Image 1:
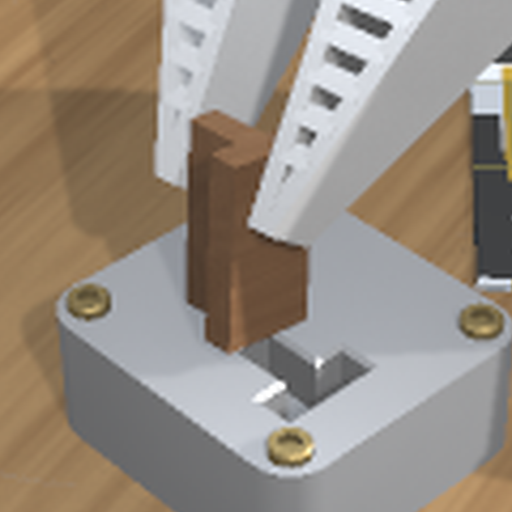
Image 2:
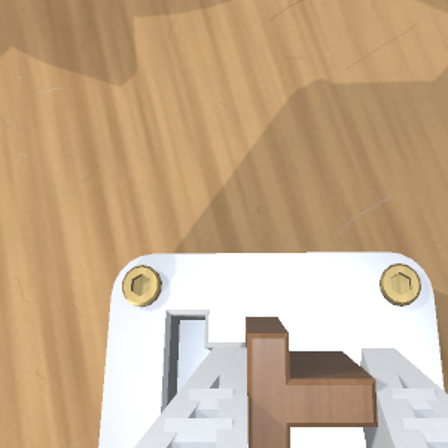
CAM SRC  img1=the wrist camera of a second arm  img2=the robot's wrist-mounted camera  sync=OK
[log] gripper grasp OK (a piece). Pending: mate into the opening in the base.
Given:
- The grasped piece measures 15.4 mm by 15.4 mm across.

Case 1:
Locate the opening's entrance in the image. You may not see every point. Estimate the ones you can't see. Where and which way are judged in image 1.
[291, 365]
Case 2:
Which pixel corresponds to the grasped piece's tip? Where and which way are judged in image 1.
[232, 319]
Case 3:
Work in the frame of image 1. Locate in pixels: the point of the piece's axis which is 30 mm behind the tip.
[239, 138]
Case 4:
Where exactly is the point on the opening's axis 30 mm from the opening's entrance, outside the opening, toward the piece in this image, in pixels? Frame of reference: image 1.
[289, 201]
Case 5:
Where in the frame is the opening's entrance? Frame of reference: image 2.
[216, 367]
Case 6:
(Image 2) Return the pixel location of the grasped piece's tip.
[293, 367]
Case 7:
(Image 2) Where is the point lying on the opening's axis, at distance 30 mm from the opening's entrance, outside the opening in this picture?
[188, 360]
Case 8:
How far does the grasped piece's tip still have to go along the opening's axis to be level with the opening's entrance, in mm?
1.1 mm
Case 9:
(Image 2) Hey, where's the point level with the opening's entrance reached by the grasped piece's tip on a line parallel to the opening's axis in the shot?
[293, 367]
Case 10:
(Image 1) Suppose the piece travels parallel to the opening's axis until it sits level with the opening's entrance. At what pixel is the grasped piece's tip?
[232, 325]
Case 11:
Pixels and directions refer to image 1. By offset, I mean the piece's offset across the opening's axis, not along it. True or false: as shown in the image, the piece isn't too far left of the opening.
False
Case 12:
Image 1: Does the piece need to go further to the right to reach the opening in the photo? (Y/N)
Y
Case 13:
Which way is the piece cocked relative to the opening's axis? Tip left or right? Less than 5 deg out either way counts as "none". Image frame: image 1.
none
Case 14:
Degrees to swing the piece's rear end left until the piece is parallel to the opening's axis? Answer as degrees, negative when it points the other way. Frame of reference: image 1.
3
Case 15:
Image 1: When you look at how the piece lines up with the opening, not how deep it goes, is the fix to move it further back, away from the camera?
No
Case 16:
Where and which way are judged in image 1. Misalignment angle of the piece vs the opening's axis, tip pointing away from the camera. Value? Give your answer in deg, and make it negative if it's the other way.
-10
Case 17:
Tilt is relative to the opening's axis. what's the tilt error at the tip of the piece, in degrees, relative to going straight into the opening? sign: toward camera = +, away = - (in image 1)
+10°
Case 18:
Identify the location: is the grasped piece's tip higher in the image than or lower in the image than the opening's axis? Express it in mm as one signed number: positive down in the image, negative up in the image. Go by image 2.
0.0
